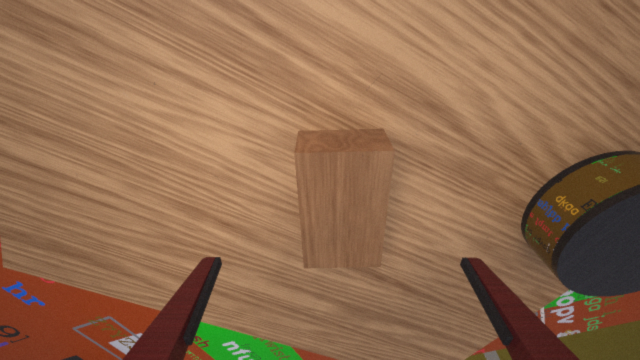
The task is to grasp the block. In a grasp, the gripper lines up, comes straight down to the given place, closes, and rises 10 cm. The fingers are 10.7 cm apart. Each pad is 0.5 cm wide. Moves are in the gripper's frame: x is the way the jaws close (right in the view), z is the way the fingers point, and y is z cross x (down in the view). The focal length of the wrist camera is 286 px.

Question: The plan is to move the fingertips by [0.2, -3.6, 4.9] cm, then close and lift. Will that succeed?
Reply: Yes

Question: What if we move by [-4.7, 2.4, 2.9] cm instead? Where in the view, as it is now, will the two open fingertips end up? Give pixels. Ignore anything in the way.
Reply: [160, 250] and [346, 251]

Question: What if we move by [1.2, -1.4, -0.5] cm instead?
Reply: [241, 245] and [503, 245]

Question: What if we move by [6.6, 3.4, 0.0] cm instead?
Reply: [363, 306] and [573, 307]

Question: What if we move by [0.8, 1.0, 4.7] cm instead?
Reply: [260, 211] and [436, 212]

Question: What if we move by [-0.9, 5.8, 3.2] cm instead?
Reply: [238, 284] and [402, 284]

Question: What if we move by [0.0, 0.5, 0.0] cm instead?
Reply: [223, 267] and [458, 267]
